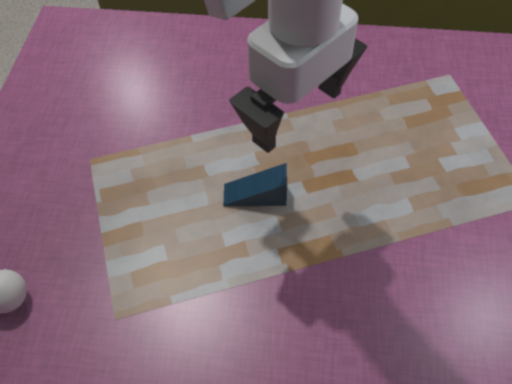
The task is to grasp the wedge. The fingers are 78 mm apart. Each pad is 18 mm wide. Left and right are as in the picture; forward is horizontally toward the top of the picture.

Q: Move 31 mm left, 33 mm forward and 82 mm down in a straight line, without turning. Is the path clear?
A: Yes
